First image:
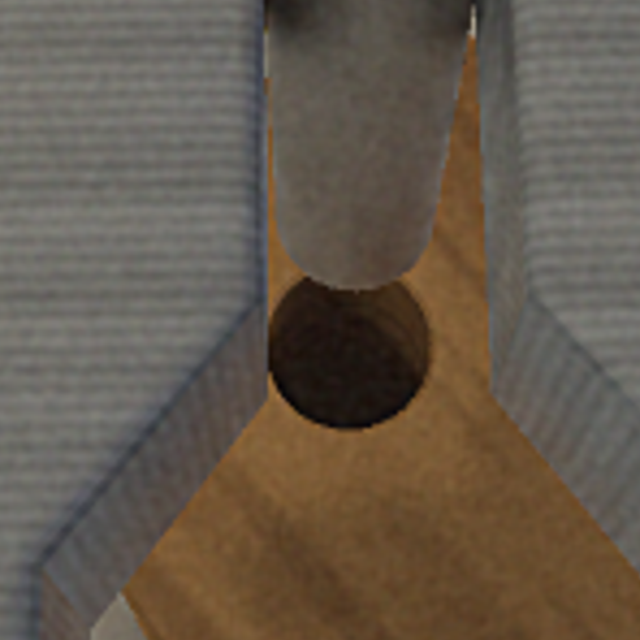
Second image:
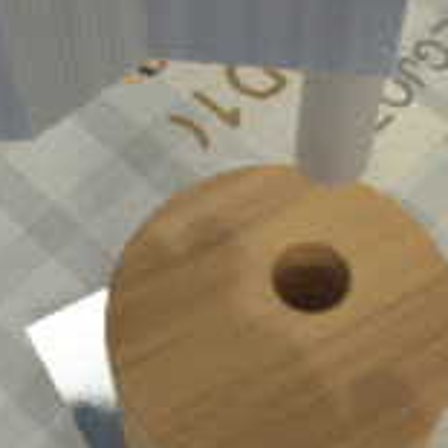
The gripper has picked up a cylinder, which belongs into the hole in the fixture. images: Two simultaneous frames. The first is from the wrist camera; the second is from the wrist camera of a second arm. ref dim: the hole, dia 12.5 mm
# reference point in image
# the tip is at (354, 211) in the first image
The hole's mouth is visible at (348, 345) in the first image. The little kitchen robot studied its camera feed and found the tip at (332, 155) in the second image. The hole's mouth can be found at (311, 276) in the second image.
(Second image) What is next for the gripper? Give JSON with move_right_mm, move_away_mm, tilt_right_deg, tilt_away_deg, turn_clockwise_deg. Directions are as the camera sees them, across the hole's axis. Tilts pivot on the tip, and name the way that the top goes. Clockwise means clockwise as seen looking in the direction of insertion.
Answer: {"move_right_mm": -0.3, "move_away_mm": -0.3, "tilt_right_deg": 0, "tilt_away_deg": 0, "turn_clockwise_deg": 0}
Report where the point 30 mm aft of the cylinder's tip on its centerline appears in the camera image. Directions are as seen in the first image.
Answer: (366, 53)
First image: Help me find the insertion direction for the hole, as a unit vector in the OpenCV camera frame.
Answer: [-0.02, 0.41, 0.91]
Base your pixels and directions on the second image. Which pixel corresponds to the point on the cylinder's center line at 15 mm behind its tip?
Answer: (341, 89)
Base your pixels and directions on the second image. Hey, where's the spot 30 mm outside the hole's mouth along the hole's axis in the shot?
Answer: (325, 180)
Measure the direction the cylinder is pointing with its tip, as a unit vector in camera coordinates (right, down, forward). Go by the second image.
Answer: [0.02, 0.50, 0.87]
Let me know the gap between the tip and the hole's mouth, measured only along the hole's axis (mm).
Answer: 36 mm
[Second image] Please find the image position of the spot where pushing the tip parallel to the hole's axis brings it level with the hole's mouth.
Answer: (313, 275)
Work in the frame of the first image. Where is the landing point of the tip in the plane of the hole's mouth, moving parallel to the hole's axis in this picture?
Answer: (344, 341)
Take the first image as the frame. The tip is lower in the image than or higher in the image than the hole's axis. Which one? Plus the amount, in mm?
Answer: 0 mm
